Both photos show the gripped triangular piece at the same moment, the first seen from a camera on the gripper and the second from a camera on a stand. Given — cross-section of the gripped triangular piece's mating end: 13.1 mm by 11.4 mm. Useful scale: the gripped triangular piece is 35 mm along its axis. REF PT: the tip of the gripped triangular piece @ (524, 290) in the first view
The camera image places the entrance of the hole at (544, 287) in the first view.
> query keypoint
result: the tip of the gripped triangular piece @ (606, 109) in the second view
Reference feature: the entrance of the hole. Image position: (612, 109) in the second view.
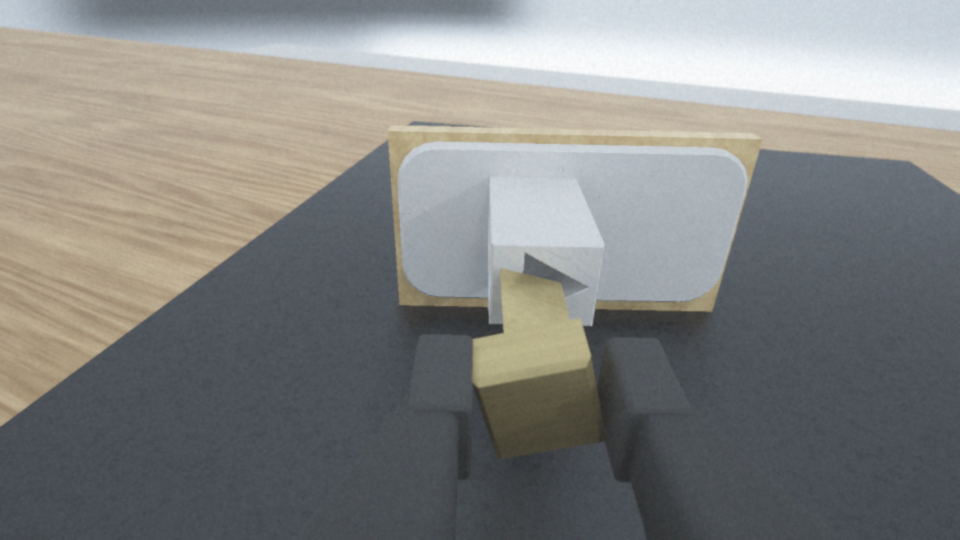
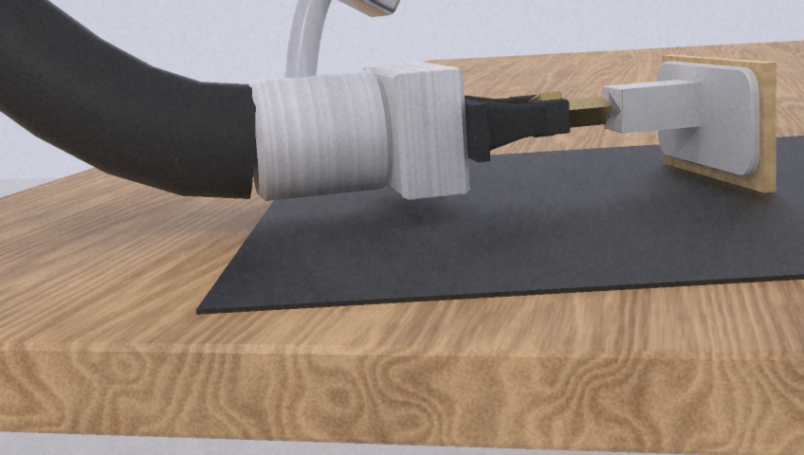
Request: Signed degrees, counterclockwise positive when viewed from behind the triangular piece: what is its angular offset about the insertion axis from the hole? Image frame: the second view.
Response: +15
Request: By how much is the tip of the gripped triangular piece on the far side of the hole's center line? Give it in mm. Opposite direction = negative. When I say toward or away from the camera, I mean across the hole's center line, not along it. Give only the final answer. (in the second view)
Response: 4
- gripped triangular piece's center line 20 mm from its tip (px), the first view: (533, 352)
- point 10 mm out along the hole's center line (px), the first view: (549, 314)
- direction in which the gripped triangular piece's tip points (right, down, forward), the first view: [0.00, -0.51, 0.86]
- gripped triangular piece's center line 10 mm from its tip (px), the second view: (586, 110)
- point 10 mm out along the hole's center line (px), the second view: (592, 111)
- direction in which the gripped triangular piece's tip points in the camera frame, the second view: [0.98, -0.11, 0.19]
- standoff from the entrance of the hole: 1 mm
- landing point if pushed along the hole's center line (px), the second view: (609, 108)
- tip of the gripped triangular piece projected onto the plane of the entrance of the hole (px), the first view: (524, 287)
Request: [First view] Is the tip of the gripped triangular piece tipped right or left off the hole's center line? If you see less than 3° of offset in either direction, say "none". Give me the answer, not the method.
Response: none
